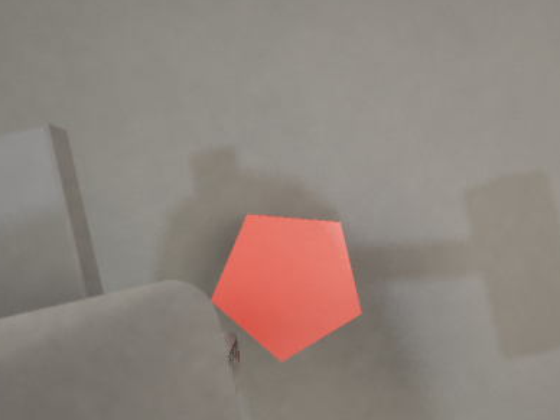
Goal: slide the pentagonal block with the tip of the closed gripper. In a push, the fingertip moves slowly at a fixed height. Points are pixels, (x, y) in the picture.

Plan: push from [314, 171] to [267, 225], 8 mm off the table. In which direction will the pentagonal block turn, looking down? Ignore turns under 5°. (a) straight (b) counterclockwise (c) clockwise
b
